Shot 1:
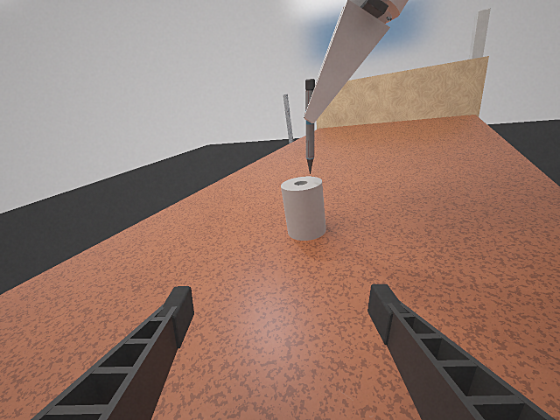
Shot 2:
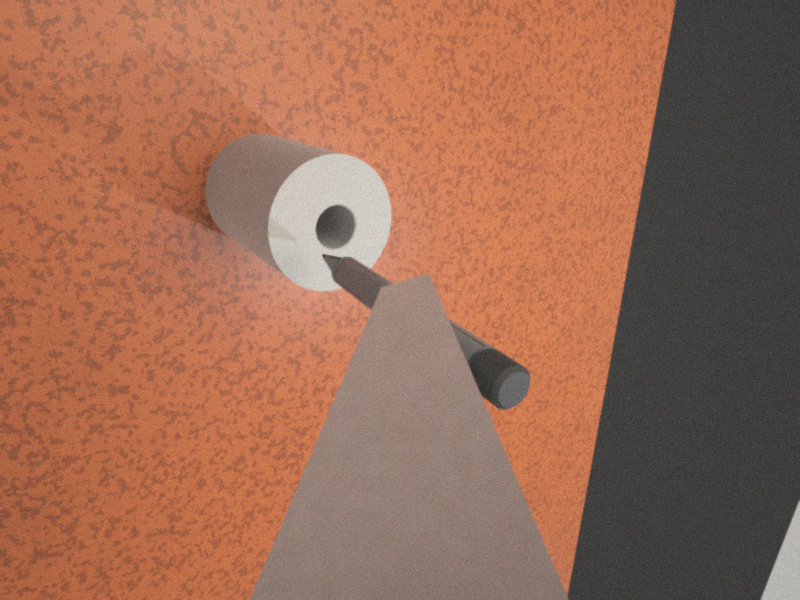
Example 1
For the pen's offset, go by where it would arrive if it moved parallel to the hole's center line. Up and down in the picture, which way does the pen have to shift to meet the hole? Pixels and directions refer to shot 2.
Up
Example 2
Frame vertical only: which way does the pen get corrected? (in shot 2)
Toward the top
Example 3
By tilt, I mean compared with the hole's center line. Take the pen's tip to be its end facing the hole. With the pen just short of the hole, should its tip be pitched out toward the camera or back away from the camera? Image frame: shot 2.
Out toward the camera
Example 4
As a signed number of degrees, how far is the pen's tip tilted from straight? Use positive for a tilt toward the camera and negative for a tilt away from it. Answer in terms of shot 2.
-7°
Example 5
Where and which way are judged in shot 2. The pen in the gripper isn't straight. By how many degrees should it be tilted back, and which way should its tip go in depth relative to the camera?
7°, tip toward the camera
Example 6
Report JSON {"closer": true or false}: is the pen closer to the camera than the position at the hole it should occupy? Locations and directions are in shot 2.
{"closer": true}
